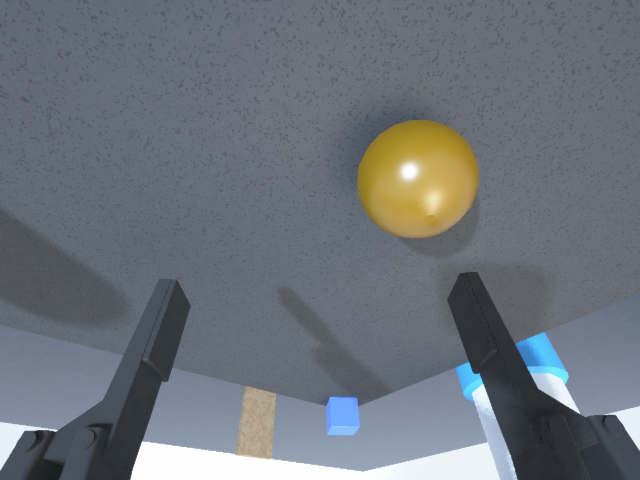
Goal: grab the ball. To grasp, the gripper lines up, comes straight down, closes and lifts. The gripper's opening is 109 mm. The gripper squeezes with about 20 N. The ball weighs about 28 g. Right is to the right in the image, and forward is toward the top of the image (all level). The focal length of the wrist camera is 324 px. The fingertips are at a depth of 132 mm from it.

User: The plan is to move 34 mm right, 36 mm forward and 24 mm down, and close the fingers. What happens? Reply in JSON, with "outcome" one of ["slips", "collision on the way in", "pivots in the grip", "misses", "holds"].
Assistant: {"outcome": "holds"}

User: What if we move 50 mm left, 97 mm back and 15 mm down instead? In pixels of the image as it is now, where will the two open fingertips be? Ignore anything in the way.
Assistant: [157, 362] and [325, 358]

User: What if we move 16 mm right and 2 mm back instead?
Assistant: [225, 294] and [490, 288]

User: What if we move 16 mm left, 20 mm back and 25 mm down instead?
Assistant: [178, 275] and [394, 270]

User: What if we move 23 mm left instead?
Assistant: [126, 293] and [395, 287]

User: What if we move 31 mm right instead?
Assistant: [260, 291] and [526, 285]

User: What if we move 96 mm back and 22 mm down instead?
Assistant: [236, 350] and [400, 346]

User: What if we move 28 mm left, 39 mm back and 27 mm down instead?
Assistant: [168, 294] and [367, 289]

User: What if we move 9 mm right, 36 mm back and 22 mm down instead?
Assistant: [233, 297] and [436, 292]
